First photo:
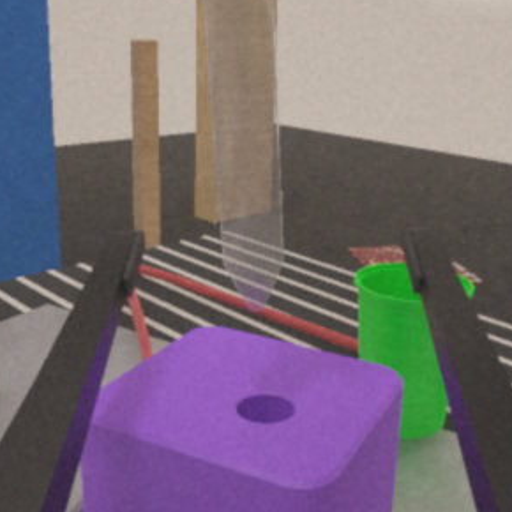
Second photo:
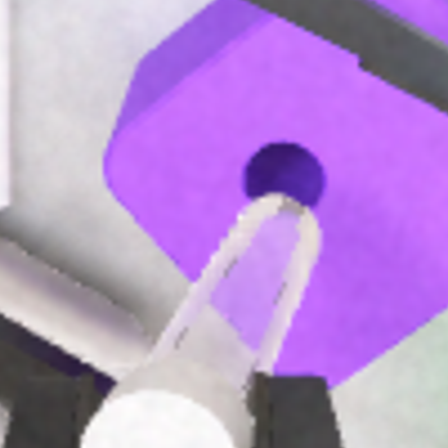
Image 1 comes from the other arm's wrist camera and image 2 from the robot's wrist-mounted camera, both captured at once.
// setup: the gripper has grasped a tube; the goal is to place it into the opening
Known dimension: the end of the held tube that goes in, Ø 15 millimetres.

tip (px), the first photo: (256, 308)
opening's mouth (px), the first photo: (265, 407)
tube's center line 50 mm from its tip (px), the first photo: (245, 118)
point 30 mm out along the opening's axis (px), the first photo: (269, 301)
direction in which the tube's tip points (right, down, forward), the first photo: [0.04, 0.91, 0.41]
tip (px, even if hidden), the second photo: (286, 219)
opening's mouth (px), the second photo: (283, 181)
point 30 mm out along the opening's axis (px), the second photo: (280, 239)
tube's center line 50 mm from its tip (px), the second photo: (244, 300)
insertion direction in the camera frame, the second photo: [0.08, -0.44, 0.89]
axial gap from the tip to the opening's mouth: 28.3 mm
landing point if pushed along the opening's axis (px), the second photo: (288, 166)
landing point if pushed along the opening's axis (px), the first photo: (253, 407)
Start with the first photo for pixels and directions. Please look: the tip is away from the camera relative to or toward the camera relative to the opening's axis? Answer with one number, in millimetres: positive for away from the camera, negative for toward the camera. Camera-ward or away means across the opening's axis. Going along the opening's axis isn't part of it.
-0.3
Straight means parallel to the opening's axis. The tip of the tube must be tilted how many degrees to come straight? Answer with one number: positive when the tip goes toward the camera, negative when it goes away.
+9°
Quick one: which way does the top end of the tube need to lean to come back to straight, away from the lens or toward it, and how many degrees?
Away from the lens, 9°
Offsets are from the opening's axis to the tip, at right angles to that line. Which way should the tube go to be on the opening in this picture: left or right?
right
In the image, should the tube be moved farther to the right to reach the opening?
Yes
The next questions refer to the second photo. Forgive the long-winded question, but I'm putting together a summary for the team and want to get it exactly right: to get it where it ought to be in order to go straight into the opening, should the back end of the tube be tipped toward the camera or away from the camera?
Away
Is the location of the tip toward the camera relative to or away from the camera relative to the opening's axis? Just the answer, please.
toward
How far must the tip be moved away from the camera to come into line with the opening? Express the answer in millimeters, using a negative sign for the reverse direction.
+3.1
